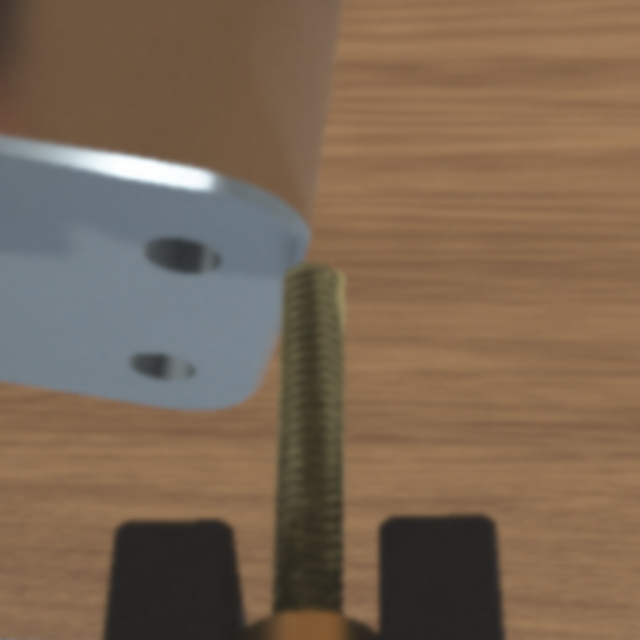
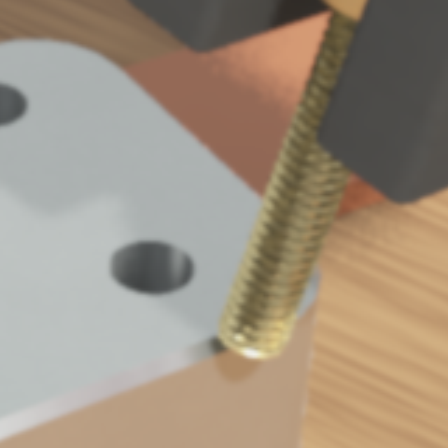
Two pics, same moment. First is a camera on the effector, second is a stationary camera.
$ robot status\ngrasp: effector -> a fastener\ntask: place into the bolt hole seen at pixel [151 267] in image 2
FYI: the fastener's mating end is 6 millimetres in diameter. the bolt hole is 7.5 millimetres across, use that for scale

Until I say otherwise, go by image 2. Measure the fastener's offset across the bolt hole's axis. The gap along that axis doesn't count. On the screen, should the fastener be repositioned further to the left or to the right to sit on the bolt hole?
It should be repositioned further to the left.

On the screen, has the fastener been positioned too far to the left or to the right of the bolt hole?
It has been positioned too far to the right.

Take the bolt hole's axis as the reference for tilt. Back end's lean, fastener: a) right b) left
a

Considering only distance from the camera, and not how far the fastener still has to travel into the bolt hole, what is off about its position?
It is too close to the camera

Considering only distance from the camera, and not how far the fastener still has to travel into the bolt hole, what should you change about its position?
Move it farther from the camera

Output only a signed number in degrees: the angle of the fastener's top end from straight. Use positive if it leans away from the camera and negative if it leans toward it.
3

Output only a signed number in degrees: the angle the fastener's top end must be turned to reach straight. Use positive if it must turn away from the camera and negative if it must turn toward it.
-3
